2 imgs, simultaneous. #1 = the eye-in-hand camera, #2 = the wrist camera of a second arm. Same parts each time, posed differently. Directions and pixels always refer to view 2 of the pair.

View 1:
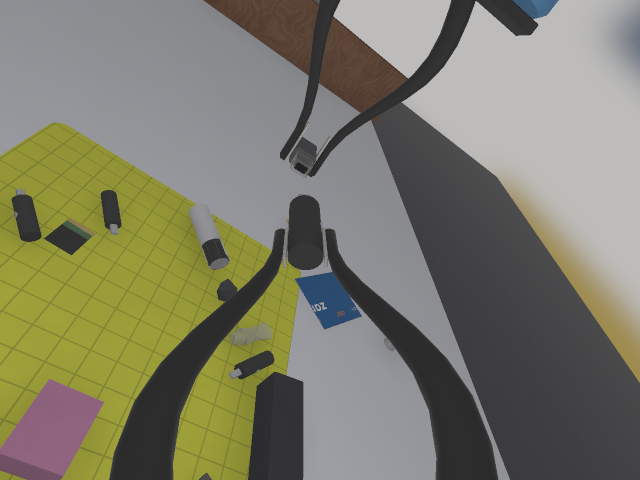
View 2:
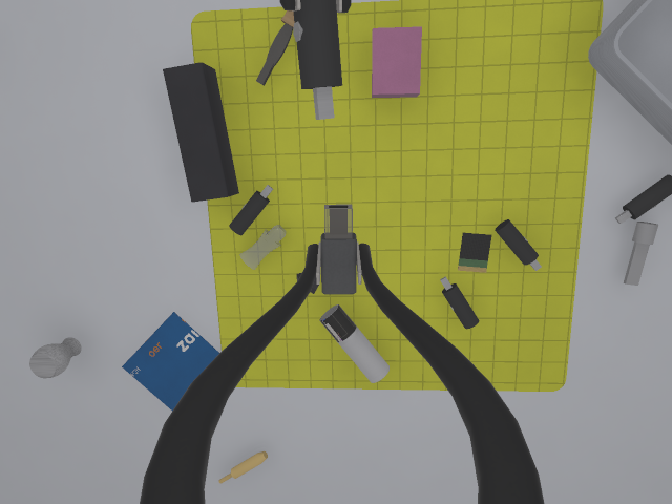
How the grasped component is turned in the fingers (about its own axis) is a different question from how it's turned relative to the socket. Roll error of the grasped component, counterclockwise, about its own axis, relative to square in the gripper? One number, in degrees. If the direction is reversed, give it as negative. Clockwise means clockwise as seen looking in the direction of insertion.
-6
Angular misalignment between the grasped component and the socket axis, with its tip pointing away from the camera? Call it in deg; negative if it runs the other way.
0
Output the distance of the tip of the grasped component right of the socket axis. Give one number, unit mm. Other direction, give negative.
-4
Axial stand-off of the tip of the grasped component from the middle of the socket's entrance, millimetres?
29 mm

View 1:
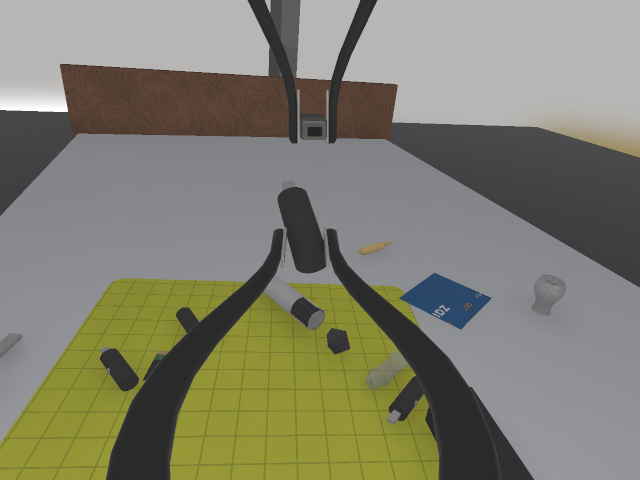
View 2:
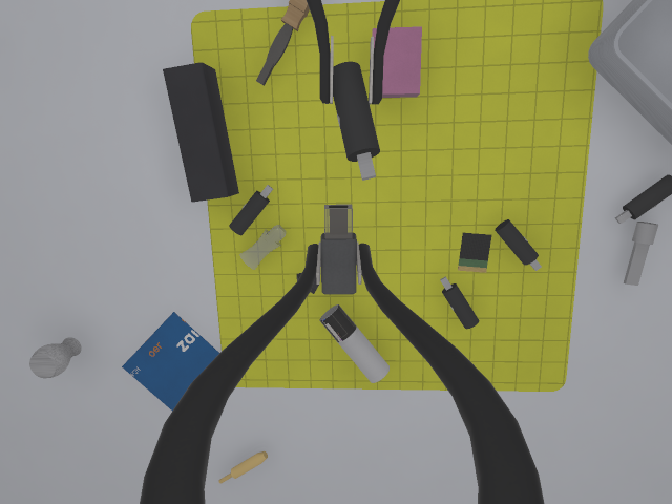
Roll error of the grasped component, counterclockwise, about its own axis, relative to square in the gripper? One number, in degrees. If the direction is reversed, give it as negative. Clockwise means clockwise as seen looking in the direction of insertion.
-8
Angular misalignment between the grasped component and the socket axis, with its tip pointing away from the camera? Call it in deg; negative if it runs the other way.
-27
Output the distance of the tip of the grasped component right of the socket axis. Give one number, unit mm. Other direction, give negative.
11
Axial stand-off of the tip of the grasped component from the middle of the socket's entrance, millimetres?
6 mm

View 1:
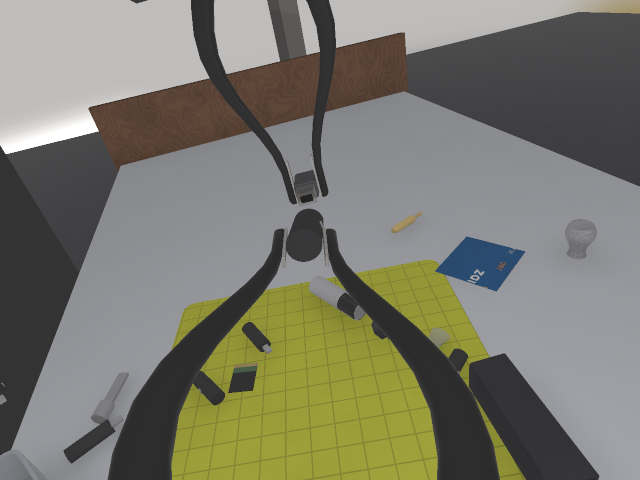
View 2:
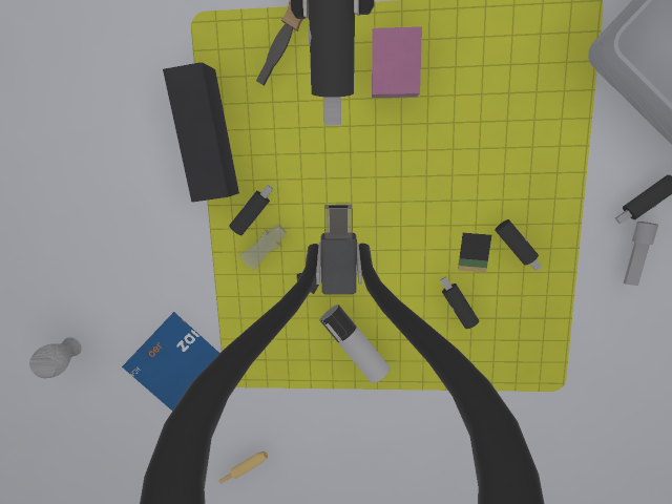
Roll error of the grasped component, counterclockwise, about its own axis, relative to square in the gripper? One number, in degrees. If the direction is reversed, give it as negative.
13
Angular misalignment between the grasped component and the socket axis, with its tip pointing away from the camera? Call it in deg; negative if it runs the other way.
11
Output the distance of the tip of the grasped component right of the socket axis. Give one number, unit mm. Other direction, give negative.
-2
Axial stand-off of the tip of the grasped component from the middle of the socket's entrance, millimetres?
28 mm
